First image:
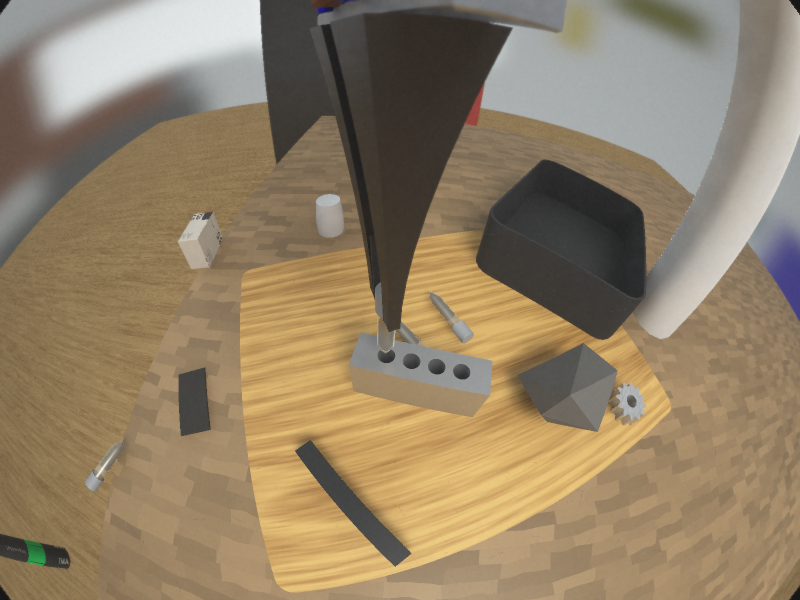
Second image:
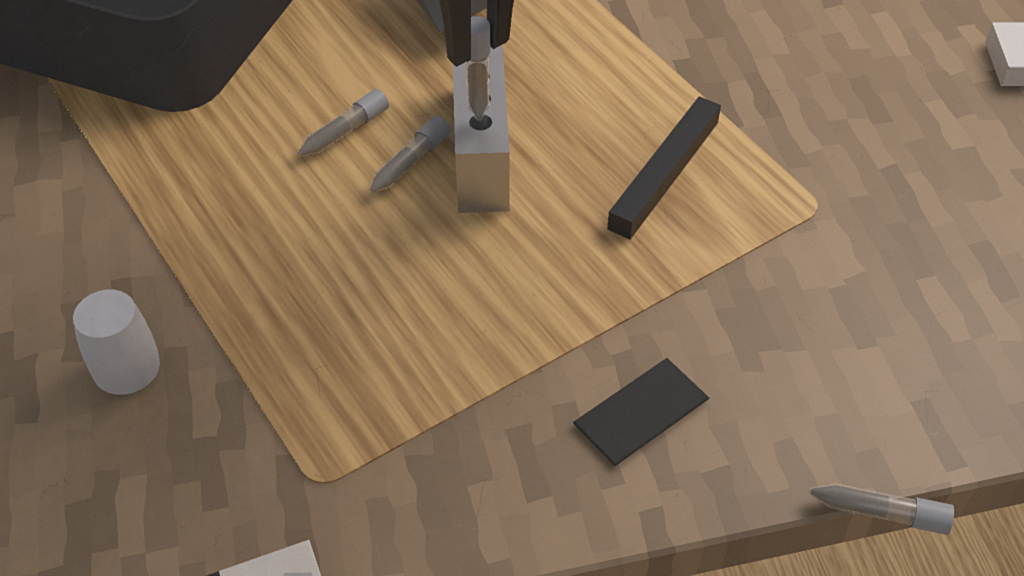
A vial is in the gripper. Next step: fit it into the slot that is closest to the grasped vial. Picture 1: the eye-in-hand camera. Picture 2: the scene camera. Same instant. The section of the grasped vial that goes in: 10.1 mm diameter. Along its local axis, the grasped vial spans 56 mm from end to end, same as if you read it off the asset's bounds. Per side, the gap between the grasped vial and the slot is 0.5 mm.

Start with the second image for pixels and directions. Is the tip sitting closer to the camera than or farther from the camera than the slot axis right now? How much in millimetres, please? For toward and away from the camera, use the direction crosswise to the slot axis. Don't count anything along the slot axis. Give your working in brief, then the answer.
The second image: tip at (478, 118), slot at (480, 122)
The first image: tip at (385, 351), slot at (386, 355)
Let g be the gap along the axis, d the offset away from the second image's camera, and s the offset to the right in the second image
s ≈ -0.8 mm
In the second image it looks 1.5 mm out along the axis: 0.72 g + 0.69 d = 1.5
In the first image it looks -0.7 mm across the axis (right is positive): 0.98 d - 0.22 s = -0.7
Solving: g = 2.9 mm, d = -0.9 mm
So: Closer, 0.9 mm
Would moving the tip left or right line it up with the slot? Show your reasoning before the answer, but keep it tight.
Tip at (478, 118), slot at (480, 122)
Gap along the axis ≈ 3.0 mm
Pushed straight in, it lands at (479, 123)
Its miss has a component of 1.7 px left
Scale that way ≈ 2.13 px/mm
Offset = 1.7 / 2.13 = 0.8 mm
So: Right
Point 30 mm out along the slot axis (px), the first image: (387, 327)
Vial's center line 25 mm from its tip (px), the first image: (386, 328)
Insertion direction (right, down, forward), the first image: [-0.06, 0.65, 0.76]
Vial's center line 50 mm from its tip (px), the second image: (476, 35)
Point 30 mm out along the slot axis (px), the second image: (479, 74)
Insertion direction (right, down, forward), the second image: [0.00, 0.62, 0.78]
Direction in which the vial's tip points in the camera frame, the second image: [0.00, 0.62, 0.78]
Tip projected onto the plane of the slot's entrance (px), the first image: (385, 354)
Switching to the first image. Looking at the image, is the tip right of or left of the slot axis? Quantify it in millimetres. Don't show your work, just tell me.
Left, 0.7 mm
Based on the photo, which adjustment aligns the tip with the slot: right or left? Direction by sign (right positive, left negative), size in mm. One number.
0.7
